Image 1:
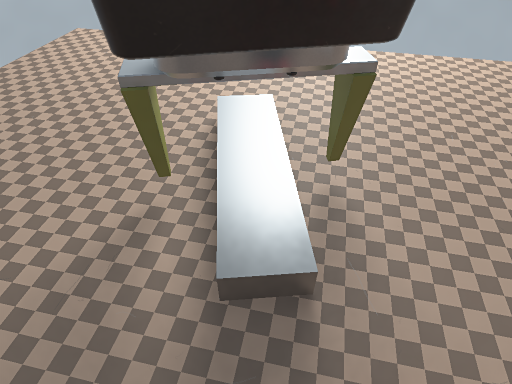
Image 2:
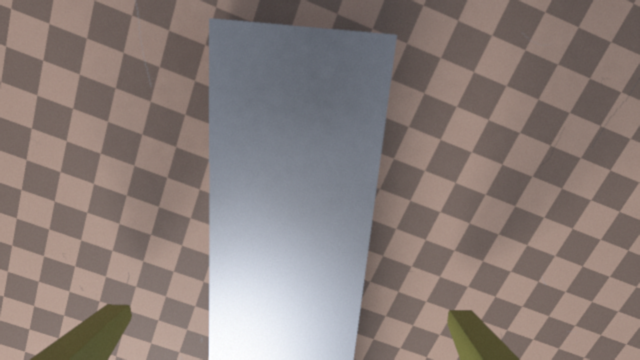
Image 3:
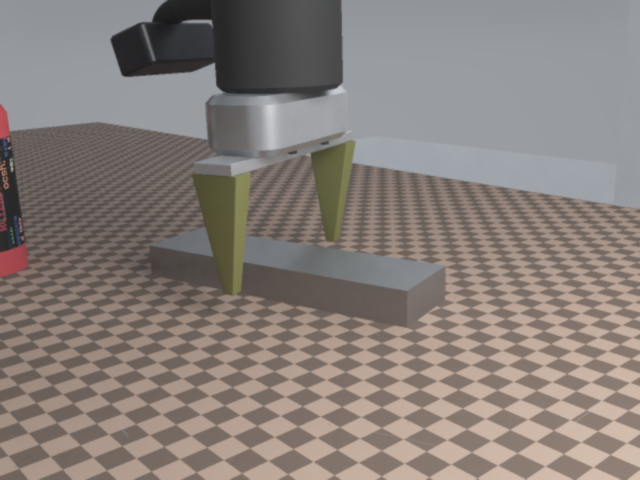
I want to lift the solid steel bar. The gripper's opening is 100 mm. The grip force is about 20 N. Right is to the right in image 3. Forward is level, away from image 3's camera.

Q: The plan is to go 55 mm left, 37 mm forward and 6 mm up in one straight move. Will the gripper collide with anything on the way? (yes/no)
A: no
